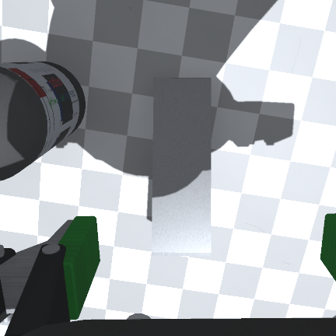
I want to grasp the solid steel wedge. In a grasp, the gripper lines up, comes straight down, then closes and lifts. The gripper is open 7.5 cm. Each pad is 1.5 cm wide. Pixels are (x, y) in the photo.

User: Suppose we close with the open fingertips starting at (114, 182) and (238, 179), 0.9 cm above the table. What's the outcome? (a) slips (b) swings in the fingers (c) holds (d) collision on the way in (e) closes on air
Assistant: c
